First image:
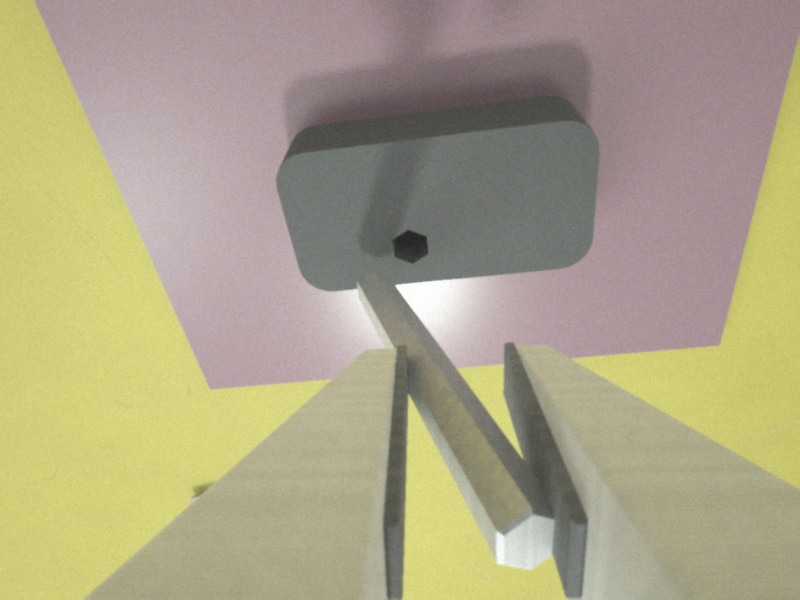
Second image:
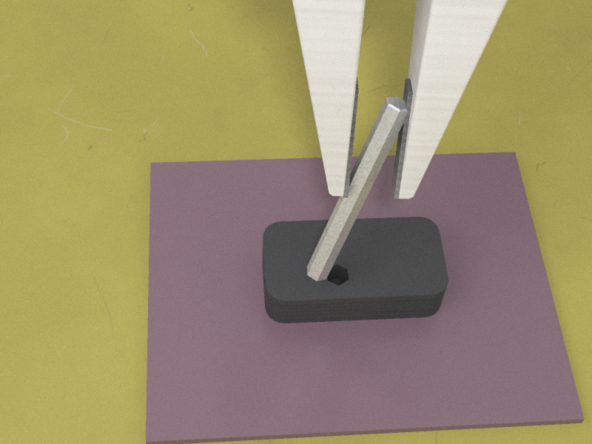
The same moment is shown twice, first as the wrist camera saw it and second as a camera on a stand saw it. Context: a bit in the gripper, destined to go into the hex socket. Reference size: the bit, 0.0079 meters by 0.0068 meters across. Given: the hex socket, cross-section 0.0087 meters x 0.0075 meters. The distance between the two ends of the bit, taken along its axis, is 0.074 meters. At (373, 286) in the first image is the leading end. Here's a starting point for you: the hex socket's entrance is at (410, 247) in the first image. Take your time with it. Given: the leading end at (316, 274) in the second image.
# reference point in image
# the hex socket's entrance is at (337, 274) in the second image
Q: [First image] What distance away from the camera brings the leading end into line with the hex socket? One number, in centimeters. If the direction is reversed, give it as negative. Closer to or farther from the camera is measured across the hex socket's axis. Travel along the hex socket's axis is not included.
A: -0.6

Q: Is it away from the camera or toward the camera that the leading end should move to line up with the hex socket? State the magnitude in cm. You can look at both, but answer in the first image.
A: Toward, 0.6 cm

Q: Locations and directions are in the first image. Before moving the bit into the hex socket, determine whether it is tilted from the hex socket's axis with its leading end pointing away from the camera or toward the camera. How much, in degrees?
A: Away, 15°

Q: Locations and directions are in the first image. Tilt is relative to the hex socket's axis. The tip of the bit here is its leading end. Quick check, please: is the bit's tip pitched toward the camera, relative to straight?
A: No

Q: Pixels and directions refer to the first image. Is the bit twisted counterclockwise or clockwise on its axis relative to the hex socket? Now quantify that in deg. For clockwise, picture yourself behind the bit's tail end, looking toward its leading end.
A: Clockwise, 5°

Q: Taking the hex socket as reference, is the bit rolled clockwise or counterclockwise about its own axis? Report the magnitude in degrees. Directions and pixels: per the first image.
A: Clockwise, 5°

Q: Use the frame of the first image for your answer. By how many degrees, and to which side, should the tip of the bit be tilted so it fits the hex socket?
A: 14° to the right
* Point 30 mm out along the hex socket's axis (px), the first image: (410, 334)
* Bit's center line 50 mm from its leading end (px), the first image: (450, 410)
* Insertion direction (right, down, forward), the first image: [0.02, -0.58, 0.81]
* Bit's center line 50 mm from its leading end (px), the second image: (369, 164)
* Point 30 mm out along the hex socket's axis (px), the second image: (344, 226)
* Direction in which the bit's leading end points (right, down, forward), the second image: [-0.32, 0.71, 0.62]
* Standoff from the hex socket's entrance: 0.8 cm
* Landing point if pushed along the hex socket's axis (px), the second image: (314, 285)
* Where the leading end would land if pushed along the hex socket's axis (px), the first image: (375, 266)

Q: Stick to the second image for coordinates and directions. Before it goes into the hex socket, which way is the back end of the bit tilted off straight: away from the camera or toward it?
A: The back end is tilted 16° away from the camera.

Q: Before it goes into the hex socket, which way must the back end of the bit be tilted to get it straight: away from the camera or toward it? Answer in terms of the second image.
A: The back end must be tilted 16° toward the camera.

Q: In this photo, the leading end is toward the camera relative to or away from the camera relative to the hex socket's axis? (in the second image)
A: Toward

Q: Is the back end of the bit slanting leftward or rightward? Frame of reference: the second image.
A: It slants rightward.

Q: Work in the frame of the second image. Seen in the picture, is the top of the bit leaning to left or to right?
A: right
